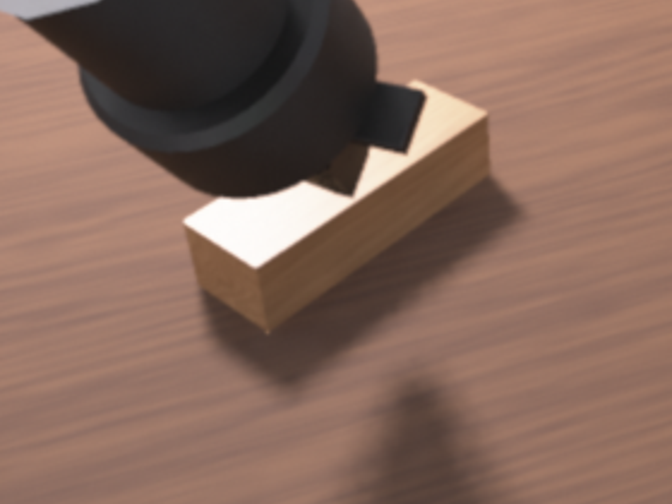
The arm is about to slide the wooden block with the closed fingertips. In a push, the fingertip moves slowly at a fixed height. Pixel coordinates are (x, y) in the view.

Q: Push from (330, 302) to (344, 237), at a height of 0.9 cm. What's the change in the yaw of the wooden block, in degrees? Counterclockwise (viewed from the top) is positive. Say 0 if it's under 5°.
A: -13
